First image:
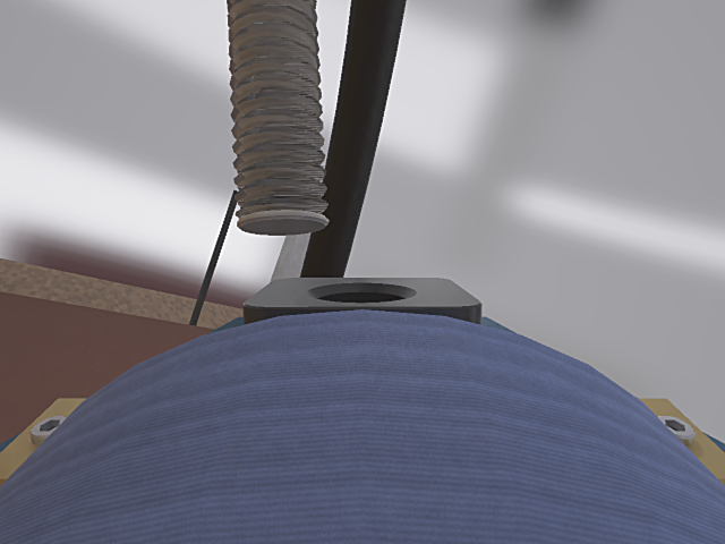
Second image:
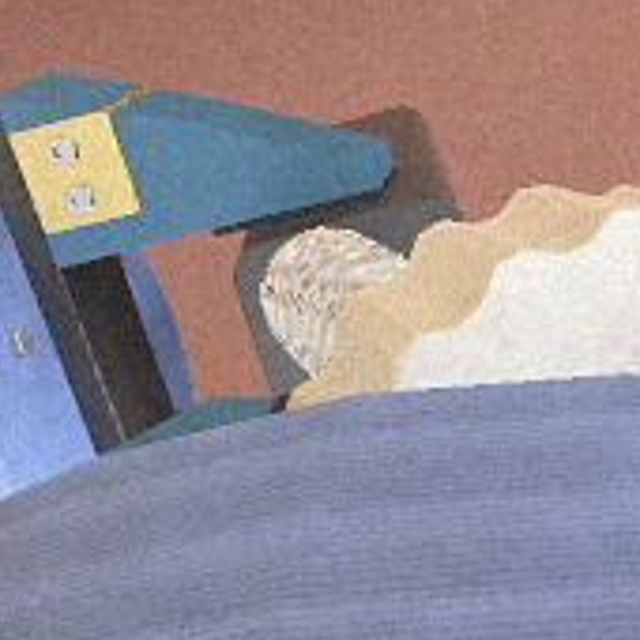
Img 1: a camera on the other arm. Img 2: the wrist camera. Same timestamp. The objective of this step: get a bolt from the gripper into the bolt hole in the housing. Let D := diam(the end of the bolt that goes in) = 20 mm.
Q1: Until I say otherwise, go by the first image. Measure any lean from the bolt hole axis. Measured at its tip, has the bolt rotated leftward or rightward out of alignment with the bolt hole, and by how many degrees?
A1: Rightward, 2°
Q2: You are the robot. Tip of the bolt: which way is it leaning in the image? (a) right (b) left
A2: a
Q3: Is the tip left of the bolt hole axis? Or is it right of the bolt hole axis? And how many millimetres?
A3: 16.8 mm left
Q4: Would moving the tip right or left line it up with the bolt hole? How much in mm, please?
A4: 16.8 mm right
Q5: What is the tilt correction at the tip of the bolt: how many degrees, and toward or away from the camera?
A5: 13° away from the camera
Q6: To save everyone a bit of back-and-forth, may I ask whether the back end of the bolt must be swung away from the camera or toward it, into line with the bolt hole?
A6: Toward
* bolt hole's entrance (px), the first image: [361, 291]
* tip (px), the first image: [283, 228]
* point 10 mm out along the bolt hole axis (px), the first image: [361, 246]
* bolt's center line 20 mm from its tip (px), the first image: [279, 137]
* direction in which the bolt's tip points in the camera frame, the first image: [0.06, 0.99, -0.08]
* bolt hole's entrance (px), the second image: [366, 360]
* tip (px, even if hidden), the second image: [326, 291]
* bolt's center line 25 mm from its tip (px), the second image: [361, 318]
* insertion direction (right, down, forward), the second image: [-0.18, -0.25, 0.95]
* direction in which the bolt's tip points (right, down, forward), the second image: [-0.36, -0.12, 0.92]
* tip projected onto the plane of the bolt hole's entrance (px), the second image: [327, 267]
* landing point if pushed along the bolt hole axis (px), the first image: [285, 292]
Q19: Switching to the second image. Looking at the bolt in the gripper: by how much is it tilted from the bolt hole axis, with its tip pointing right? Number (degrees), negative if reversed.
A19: -11
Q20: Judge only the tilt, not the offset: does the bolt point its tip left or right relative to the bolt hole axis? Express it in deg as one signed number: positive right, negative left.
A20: -11
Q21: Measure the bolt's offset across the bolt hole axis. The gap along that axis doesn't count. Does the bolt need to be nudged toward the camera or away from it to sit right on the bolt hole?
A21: Away from it
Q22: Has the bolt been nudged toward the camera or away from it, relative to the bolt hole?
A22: Toward it
